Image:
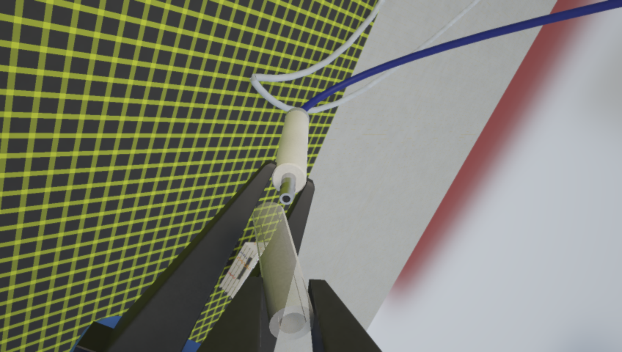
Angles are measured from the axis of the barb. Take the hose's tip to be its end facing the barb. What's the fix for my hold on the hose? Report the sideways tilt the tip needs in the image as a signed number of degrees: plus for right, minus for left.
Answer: 13°

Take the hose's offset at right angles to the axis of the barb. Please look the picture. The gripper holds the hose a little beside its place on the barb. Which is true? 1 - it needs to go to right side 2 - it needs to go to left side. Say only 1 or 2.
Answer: 1

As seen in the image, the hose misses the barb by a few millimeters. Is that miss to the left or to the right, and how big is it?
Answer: To the left, 5.0 mm

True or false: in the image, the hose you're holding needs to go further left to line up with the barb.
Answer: False
